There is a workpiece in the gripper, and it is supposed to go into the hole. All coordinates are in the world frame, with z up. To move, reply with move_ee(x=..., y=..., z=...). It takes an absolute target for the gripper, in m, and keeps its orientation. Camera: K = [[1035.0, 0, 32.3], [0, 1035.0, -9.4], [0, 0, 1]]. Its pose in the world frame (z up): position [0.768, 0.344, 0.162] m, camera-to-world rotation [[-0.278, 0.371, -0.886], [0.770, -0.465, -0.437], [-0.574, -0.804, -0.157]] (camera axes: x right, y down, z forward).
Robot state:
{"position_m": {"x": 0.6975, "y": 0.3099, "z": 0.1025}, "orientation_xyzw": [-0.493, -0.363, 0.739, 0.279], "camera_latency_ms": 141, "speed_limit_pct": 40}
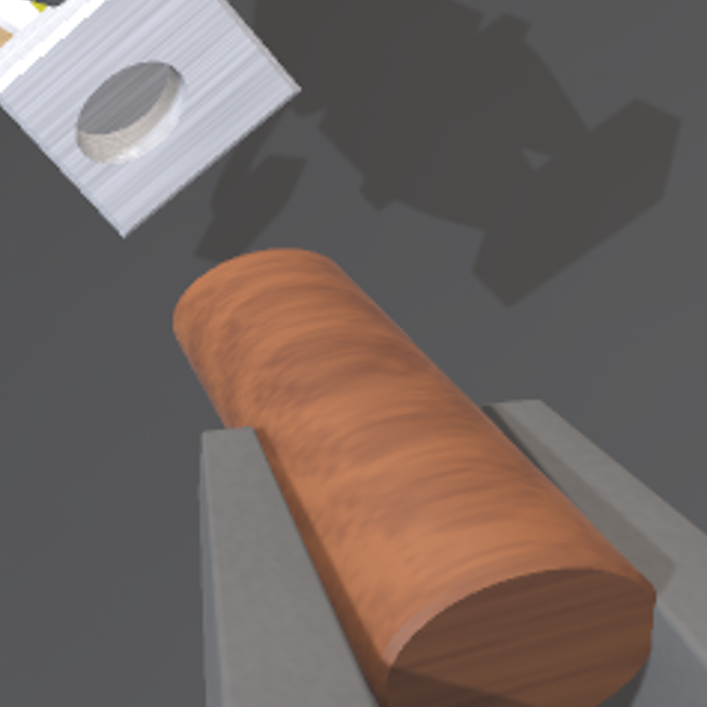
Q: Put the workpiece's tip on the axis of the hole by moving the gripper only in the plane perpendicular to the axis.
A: move_ee(x=0.6985, y=0.3077, z=0.1031)
